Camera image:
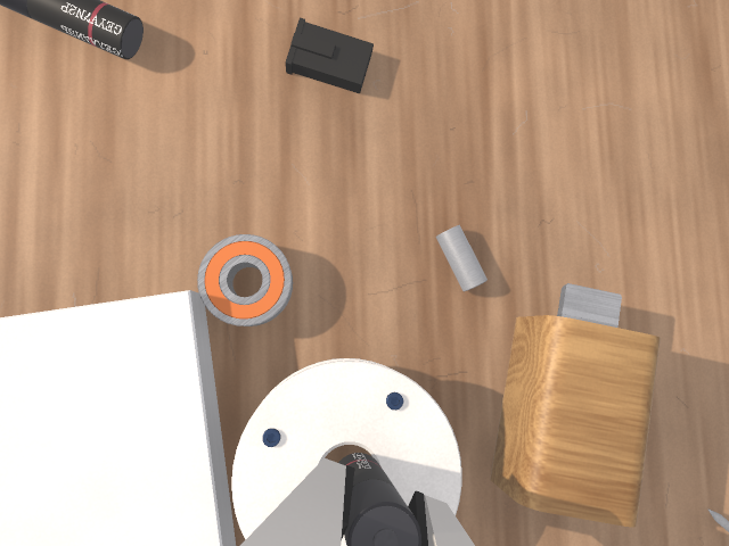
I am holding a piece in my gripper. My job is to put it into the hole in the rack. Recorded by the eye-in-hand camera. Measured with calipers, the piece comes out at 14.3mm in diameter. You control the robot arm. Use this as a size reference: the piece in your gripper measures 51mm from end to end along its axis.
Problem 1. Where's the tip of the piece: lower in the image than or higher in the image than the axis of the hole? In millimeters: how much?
lower, 0.4 mm
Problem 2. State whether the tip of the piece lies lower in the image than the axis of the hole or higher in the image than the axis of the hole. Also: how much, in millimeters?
lower, 0.4 mm
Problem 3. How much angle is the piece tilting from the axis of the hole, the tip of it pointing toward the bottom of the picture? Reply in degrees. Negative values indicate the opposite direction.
1.2
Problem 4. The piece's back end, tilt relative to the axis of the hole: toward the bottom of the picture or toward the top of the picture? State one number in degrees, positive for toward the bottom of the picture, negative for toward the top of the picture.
-1.2
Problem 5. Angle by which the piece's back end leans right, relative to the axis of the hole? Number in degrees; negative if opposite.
1.5
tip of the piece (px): (357,479)
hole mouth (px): (348,475)
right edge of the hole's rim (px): (378,474)
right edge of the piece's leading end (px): (383,478)
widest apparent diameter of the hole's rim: 62 px
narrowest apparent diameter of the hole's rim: 58 px
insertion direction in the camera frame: [-0.11, 0.11, 0.99]
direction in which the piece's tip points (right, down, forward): [-0.13, 0.13, 0.98]
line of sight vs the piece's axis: 14.2 degrees
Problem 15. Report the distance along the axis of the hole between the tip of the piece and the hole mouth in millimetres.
Hard to tell from nearly end-on: about 0 to 17 mm. A side view would settle it.
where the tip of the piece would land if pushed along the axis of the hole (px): (357,476)
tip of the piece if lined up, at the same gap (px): (349,477)
